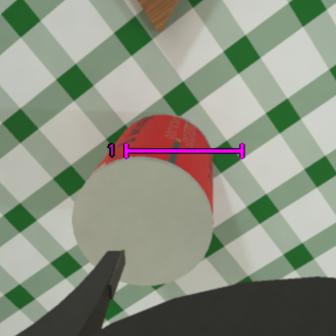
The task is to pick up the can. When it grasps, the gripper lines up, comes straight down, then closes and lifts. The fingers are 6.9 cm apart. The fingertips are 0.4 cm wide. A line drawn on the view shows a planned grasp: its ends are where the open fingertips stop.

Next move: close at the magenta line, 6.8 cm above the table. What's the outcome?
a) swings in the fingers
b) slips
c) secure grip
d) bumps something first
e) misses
d
